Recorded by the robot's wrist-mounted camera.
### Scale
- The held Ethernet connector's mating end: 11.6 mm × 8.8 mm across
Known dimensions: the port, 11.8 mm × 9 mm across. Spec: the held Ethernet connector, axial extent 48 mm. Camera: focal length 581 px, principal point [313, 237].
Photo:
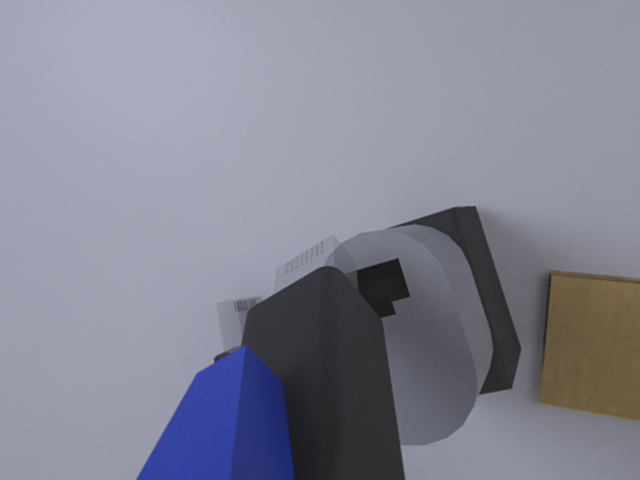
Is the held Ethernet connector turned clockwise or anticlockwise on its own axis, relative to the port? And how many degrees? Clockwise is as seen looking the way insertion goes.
anticlockwise, 12 deg
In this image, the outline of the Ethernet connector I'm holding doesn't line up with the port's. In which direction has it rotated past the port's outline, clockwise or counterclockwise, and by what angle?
Counterclockwise, 12°.
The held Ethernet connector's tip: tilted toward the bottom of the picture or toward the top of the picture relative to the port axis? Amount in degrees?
up, 32 deg
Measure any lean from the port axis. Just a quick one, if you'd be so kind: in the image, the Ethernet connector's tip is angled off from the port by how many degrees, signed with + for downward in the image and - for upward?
-32°
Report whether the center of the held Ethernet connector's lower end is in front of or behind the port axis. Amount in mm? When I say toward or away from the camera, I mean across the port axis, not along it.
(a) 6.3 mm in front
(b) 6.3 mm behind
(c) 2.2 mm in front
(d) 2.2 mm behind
b
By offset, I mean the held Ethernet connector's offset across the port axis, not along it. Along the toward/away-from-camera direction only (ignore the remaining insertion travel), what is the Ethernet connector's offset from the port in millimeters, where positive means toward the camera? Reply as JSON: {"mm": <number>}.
{"mm": -6.3}
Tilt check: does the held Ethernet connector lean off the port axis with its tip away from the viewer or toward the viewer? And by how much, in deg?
away, 11 deg
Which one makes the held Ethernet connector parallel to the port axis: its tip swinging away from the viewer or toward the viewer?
toward
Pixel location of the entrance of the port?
[372, 286]
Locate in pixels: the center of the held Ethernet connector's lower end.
[315, 264]
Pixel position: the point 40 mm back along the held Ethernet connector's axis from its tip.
[312, 463]
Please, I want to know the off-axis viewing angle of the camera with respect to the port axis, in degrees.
19 deg
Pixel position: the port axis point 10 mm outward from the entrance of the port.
[353, 295]
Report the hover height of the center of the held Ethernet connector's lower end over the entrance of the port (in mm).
5.3 mm
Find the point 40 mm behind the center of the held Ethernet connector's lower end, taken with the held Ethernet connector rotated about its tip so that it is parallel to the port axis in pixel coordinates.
[169, 303]
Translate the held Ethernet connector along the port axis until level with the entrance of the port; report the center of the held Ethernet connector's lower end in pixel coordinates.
[327, 261]
